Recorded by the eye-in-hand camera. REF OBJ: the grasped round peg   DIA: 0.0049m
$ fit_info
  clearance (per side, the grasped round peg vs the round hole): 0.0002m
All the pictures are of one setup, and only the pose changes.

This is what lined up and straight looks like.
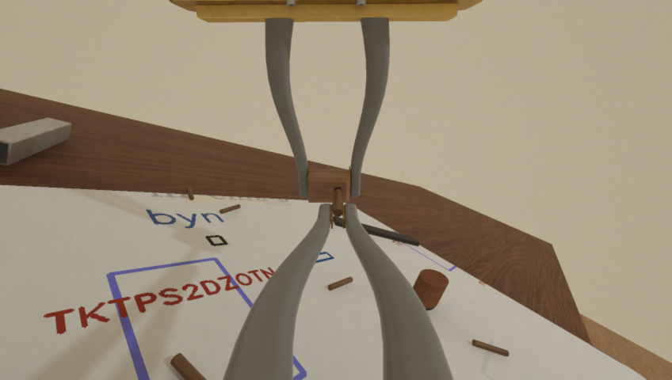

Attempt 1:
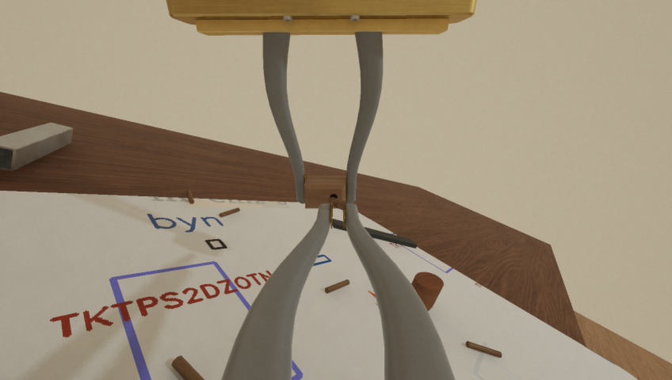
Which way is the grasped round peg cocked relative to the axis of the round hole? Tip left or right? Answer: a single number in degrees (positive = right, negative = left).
-10.1
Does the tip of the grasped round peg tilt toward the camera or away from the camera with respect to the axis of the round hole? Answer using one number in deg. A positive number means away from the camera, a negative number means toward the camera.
18.3
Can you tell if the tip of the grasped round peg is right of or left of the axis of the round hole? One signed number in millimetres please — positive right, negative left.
-1.3

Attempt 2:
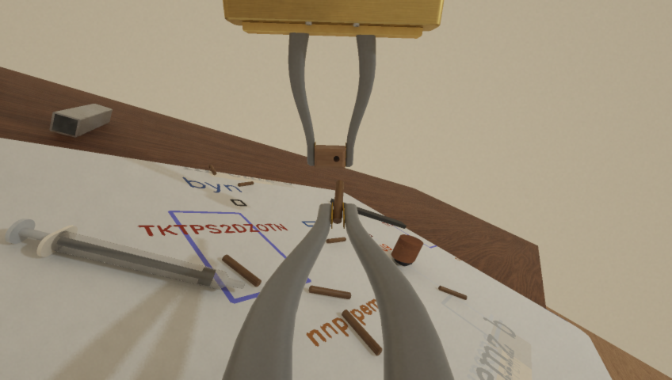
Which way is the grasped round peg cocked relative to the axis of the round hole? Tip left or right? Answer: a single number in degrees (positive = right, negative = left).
3.0
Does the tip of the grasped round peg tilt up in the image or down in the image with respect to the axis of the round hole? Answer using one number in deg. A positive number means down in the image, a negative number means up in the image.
-21.8
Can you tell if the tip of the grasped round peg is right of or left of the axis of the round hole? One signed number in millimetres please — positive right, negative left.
2.4

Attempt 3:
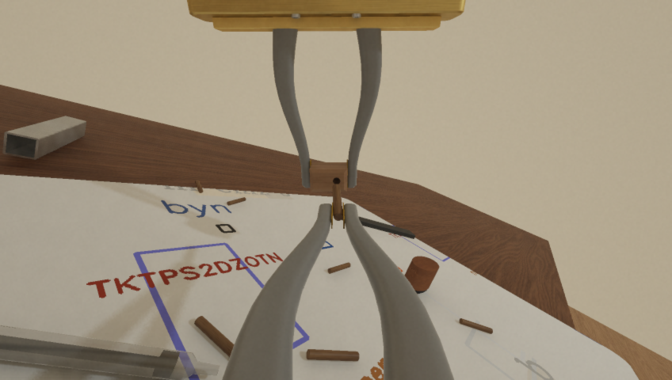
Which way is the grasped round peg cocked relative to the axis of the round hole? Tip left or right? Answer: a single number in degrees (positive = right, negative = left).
-2.6
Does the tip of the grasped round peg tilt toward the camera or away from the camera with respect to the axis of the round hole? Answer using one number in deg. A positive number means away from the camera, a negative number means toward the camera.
-10.7
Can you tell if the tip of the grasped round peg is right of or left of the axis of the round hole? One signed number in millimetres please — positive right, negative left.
-0.2

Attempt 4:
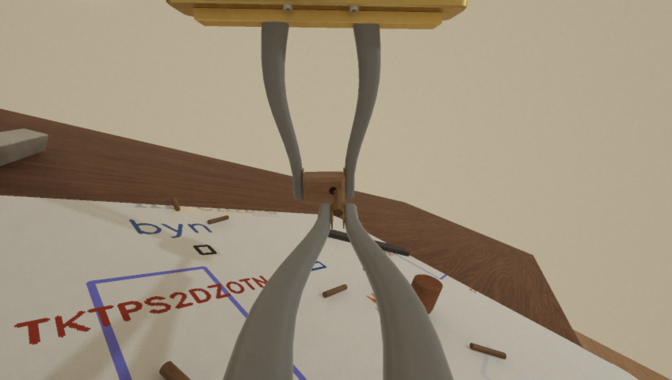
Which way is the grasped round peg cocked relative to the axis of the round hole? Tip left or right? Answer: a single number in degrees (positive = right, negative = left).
3.5
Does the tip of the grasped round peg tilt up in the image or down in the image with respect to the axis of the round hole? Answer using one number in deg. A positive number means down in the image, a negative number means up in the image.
-4.3
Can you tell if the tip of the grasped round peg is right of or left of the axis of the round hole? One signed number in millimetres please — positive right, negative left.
2.7
